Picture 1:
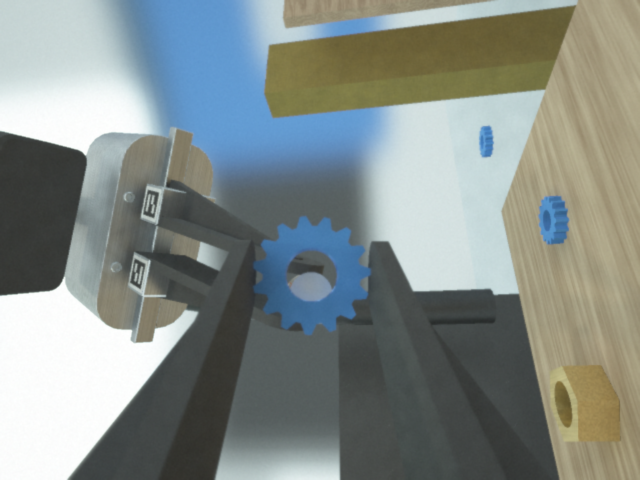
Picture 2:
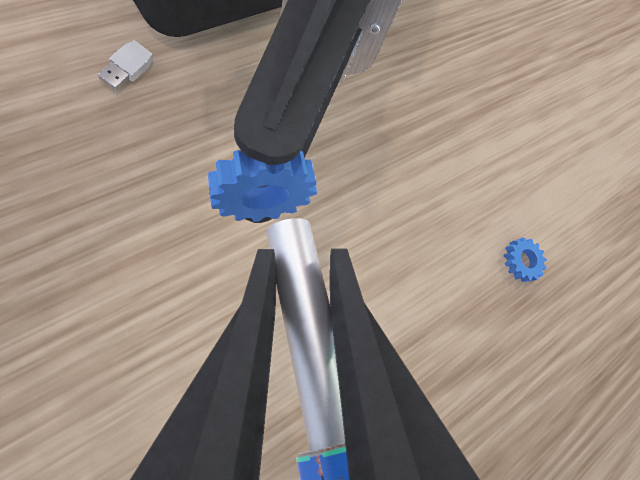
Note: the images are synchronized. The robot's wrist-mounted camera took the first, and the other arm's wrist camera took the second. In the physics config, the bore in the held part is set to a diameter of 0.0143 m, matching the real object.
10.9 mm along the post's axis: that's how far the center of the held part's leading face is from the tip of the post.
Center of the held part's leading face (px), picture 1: (311, 275)
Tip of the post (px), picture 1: (311, 293)
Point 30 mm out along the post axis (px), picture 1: (314, 291)
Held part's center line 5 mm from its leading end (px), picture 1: (311, 274)
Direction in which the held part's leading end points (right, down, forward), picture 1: [-0.02, 0.11, 0.99]
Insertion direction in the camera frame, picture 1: [-0.05, 0.14, 0.99]
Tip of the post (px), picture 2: (288, 229)
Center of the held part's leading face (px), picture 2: (265, 197)
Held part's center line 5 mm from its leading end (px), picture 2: (262, 183)
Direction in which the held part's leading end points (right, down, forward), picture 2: [0.19, 0.91, -0.37]
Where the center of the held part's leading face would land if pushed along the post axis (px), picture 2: (271, 230)
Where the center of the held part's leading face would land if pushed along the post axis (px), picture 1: (310, 277)

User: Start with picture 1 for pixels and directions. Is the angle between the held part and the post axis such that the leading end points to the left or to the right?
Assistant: Right

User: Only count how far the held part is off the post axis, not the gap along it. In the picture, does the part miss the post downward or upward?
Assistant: It misses upward in the picture.

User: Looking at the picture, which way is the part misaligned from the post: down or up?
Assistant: Up
